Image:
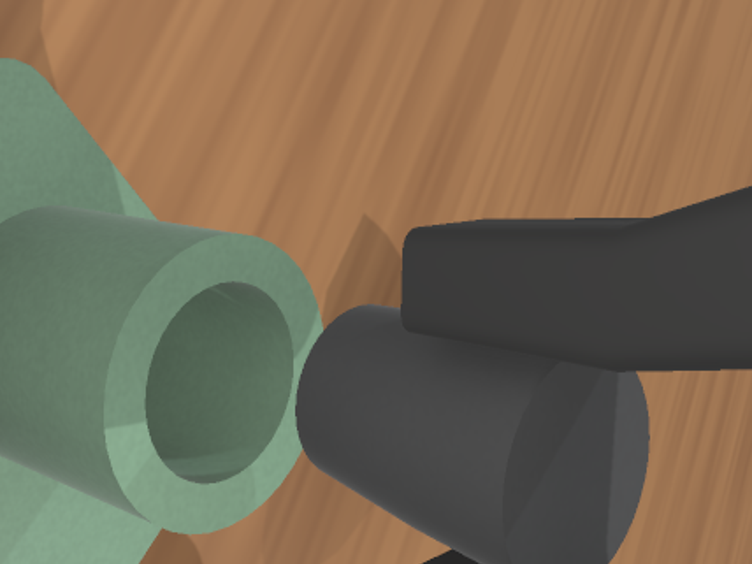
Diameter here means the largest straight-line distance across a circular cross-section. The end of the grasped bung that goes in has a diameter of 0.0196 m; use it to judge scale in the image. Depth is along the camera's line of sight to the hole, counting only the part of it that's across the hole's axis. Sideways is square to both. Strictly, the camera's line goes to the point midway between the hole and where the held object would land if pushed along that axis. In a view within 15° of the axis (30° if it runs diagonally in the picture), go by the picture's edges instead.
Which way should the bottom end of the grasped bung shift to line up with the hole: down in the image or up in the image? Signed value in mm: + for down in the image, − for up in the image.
2.7
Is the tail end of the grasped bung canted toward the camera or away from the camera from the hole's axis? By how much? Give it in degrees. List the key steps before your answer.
If it were straight, the grasped bung would be seen about 50° from end-on
It's seen about 48° from end-on
Its tail end leans 50 - 48 = 2° toward the camera, so its leading end points away from the camera
So: Toward, 2°
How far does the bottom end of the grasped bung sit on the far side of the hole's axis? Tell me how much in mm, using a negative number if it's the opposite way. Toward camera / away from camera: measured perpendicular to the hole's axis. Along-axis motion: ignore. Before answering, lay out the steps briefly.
Leading end at (359, 390), hole at (223, 381)
Gap along the axis ≈ 10.7 mm
Pushed straight in, it lands at (283, 369)
Its miss has a component of 54.8 px away from the camera
Scale that way ≈ 6.79 px/mm
Offset = 54.8 / 6.79 = 8.1 mm
So: 8.1
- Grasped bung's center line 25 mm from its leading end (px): (568, 465)
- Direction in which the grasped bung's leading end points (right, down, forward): [-0.67, -0.04, 0.74]
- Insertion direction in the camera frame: [-0.71, 0.00, 0.70]
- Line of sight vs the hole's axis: 44°
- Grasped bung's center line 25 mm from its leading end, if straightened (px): (578, 448)
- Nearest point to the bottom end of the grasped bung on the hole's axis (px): (299, 403)
